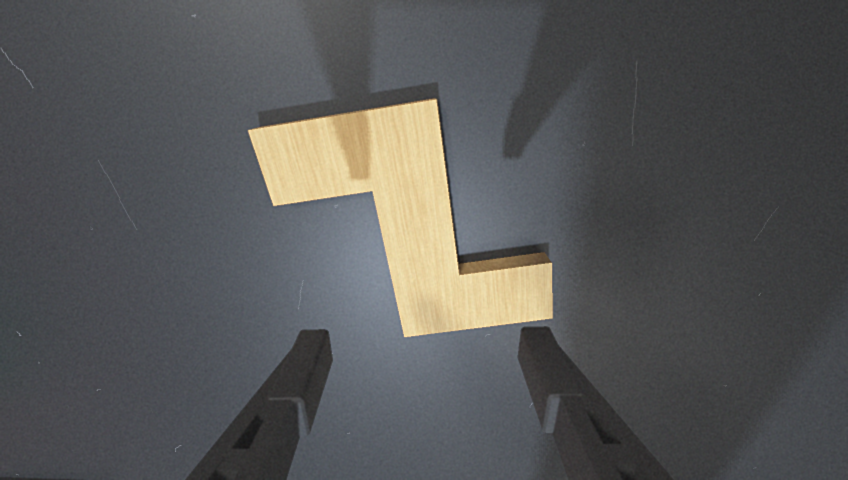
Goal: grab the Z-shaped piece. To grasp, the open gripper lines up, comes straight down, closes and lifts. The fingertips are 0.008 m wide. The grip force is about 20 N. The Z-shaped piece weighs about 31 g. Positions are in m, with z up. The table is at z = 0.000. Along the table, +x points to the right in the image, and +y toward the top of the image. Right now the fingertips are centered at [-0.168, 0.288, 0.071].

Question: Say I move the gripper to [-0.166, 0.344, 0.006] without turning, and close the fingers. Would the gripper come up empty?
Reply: Yes.

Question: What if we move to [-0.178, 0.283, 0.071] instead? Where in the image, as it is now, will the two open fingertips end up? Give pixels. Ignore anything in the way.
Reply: [294, 360] and [477, 357]

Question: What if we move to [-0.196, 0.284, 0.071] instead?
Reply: [222, 356] and [406, 353]

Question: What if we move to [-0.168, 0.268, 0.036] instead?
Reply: [359, 323] and [489, 321]

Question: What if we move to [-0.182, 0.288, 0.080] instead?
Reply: [259, 372] and [466, 369]

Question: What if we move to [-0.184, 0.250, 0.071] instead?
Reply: [288, 446] and [448, 443]

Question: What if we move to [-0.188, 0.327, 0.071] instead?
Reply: [212, 195] and [440, 192]

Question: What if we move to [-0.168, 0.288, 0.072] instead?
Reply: [330, 347] and [519, 345]

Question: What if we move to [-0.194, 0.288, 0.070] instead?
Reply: [228, 341] and [413, 339]
